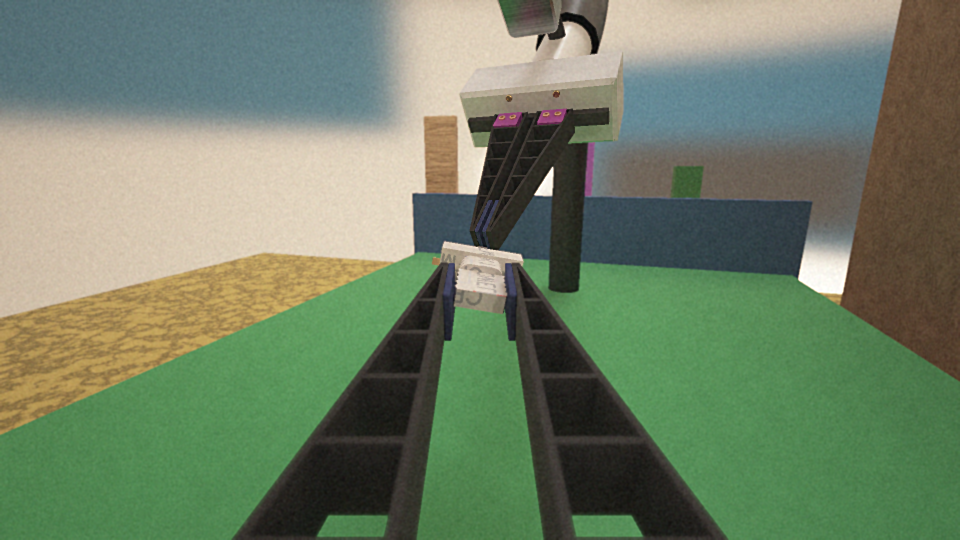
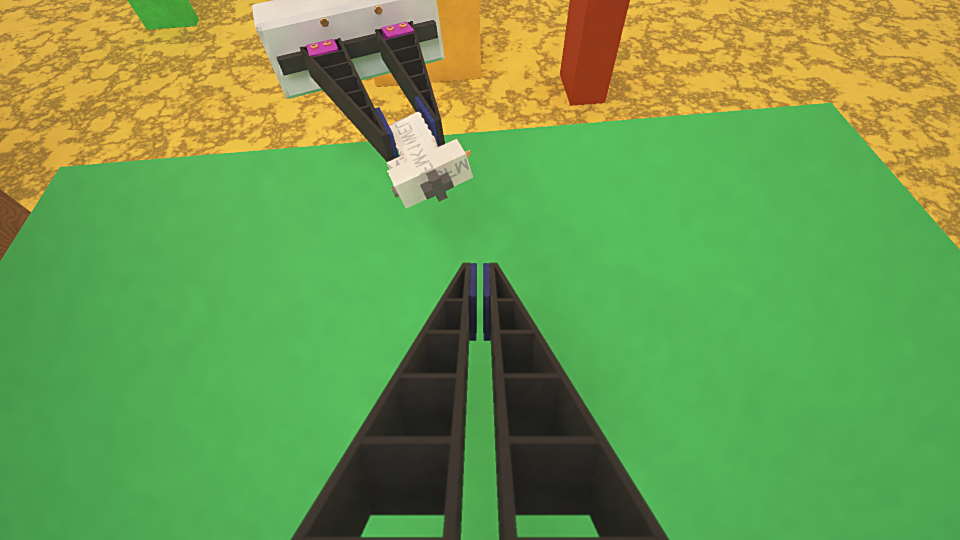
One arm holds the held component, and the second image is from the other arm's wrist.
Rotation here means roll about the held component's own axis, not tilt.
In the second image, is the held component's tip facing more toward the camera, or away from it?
toward
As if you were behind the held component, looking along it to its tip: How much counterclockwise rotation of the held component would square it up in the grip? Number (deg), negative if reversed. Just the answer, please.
+10
